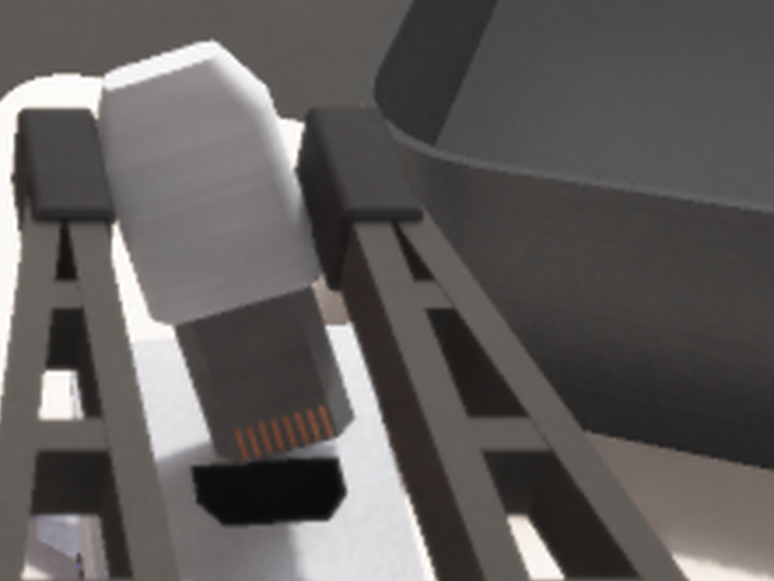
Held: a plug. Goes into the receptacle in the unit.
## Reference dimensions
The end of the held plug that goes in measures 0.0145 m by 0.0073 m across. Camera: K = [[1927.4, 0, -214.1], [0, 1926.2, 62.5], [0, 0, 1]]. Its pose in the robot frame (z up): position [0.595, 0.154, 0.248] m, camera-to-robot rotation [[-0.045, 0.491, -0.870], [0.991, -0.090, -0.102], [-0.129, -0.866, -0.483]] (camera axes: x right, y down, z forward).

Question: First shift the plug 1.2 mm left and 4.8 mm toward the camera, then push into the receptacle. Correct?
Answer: Not yet. Tilt the plug's back end 19° right and 23° toward the camera, pivoting on its tip. Then make that move, and push it straight in.
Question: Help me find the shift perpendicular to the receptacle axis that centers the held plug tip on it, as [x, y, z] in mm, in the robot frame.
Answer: [4.3, -2.2, -0.8]
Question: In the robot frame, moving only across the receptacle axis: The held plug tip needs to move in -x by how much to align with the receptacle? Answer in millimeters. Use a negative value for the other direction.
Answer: -4.3
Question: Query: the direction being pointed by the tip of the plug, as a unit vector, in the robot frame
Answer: [0.26, 0.24, -0.94]
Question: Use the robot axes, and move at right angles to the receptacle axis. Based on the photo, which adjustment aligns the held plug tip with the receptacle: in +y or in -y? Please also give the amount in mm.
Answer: 2.2 mm -y
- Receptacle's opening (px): (270, 491)
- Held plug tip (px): (285, 436)
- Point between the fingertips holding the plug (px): (193, 145)
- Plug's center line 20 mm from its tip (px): (227, 262)
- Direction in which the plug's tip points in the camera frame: [0.35, 0.92, 0.20]
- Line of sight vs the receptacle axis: 38°
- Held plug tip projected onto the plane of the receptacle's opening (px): (284, 456)
